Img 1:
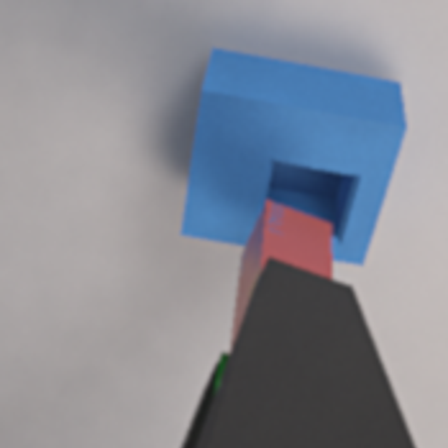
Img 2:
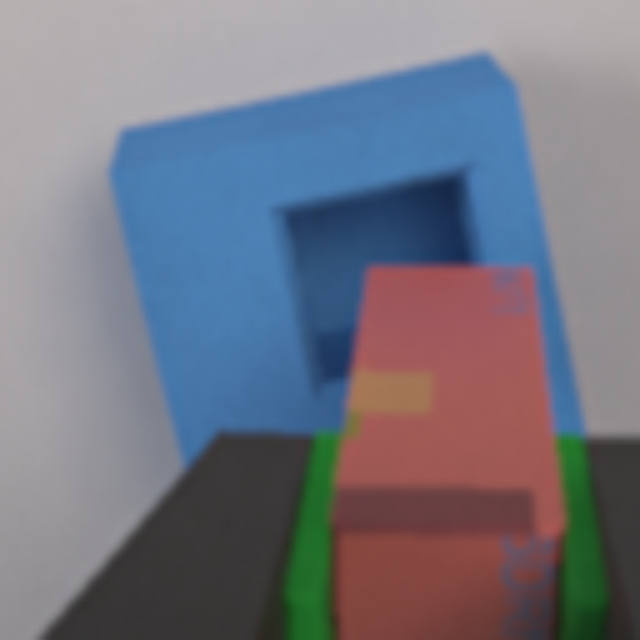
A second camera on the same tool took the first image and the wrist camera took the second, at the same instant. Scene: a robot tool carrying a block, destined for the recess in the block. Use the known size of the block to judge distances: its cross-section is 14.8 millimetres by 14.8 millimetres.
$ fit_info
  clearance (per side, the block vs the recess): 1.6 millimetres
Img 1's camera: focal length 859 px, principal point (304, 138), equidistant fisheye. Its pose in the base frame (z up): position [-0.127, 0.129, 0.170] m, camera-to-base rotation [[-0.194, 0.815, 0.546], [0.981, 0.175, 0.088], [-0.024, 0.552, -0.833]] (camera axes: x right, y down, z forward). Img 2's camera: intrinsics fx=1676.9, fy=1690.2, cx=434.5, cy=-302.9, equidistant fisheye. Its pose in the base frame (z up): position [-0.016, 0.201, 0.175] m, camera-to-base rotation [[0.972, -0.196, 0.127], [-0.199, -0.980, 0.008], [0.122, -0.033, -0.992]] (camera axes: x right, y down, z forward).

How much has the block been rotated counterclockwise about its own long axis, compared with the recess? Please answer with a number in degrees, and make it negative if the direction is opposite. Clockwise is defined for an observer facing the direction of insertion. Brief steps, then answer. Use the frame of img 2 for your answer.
Across its tip, its midline runs from (375, 338) to (524, 340)
Matched to the recess, that would run from (376, 352) to (523, 326)
So it's rolled about 12° clockwise
Answer: -12

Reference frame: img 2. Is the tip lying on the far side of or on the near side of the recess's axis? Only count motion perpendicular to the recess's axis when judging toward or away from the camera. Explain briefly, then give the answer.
Img 2: tip at (449, 339), recess at (395, 284)
Img 1: tip at (285, 237), recess at (306, 204)
Let g be the gap along the axis, d the offset away from img 2's camera, and s the offset to the right in img 2
s ≈ 3.0 mm
In img 2 it looks 6.5 mm out along the axis: 0.32 g + 0.95 d - 0.03 s = 6.5
In img 1 it looks 7.5 mm out along the axis: 0.61 g - 0.04 d + 0.79 s = 7.5
Solving: g = 8.7 mm, d = 4.0 mm
Answer: Far side

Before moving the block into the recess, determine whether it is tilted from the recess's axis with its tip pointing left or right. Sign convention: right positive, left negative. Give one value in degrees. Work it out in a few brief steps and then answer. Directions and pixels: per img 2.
Tip at (449, 339)
50 mm back along its center line: (446, 620)
If it were straight, that would be at (551, 592)
The difference has a component of 108.8 px left
At about 15.54 px/mm, that's 108.8 / 15.54 = 7.0 mm
Its rear end leans asin(7.0 / 50) = 8° that way, so its tip points right
Answer: +8
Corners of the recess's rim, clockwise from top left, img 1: (273, 164), (354, 179), (337, 240), (259, 227)
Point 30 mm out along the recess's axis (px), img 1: (302, 298)
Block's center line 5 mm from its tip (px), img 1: (285, 250)
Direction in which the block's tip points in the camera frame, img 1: [0.01, -0.43, 0.90]
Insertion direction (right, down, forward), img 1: [0.02, -0.55, 0.83]
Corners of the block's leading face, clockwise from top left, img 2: (375, 269), (526, 271), (522, 407), (375, 405)
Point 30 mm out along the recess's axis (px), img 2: (433, 398)
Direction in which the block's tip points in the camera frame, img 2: [0.01, 0.00, 1.00]
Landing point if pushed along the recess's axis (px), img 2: (438, 310)
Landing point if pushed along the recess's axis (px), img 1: (287, 213)
